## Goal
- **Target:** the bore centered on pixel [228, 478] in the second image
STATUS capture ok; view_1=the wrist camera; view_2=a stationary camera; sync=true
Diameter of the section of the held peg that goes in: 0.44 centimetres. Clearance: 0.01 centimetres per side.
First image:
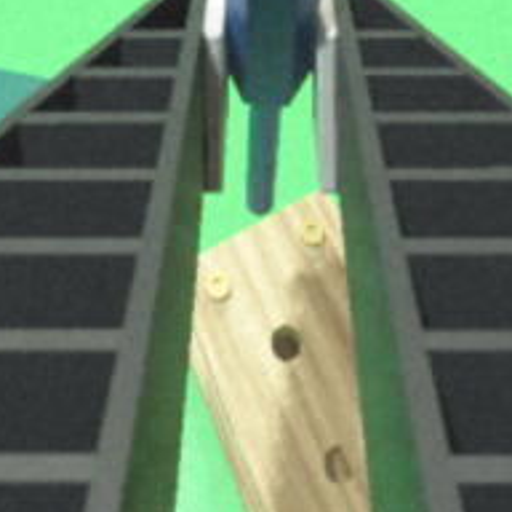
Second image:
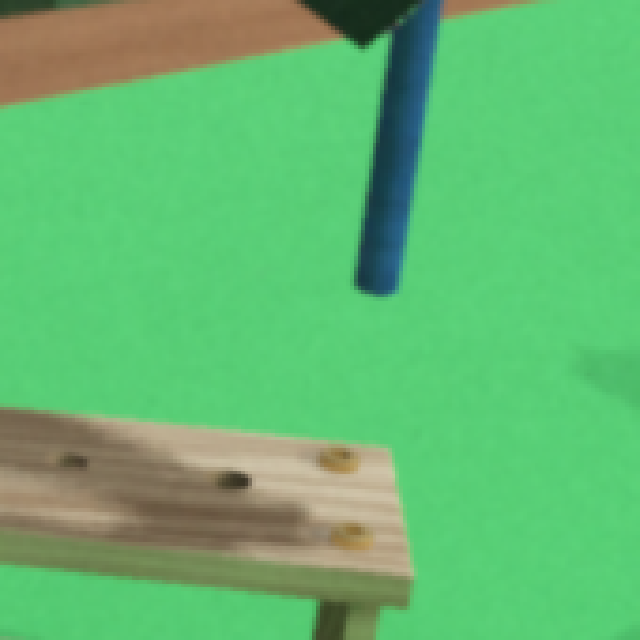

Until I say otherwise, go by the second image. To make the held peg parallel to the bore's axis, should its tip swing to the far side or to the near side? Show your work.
Tip at (375, 287)
20 mm back along its center line: (404, 99)
If it were straight, that would be at (407, 97)
The difference has a component of 2.7 px to the near side
At about 3.83 px/mm, that's 2.7 / 3.83 = 0.7 mm
Its back end leans asin(0.7 / 20) = 2° that way, so its tip points to the far side
Answer: Near side
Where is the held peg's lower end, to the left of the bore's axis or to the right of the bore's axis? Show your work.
Tip at (375, 287), bore at (228, 478)
Gap along the axis ≈ 22.8 mm
Pushed straight in, it lands at (340, 497)
Its miss has a component of 113.2 px right
Scale that way ≈ 10.44 px/mm
Offset = 113.2 / 10.44 = 10.8 mm
Answer: Right
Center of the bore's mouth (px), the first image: (285, 343)
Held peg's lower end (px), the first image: (259, 200)
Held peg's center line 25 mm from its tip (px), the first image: (265, 114)
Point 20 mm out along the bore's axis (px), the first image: (286, 289)
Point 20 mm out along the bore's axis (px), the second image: (257, 296)
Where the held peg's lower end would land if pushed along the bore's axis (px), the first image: (261, 266)
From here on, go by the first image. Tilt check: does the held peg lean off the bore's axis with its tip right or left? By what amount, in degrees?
2° left
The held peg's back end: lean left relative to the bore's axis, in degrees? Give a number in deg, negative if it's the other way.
-2
